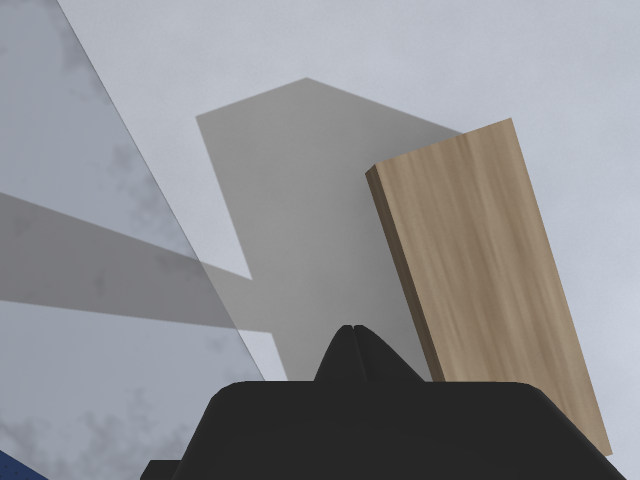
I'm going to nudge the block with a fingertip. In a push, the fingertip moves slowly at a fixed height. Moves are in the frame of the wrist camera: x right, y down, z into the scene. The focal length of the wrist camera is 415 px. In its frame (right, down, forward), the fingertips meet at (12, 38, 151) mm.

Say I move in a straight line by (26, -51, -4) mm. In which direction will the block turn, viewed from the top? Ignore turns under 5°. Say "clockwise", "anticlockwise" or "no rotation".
clockwise

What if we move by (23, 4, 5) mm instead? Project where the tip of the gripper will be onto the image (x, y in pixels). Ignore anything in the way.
(412, 354)

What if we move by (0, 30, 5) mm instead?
(351, 422)
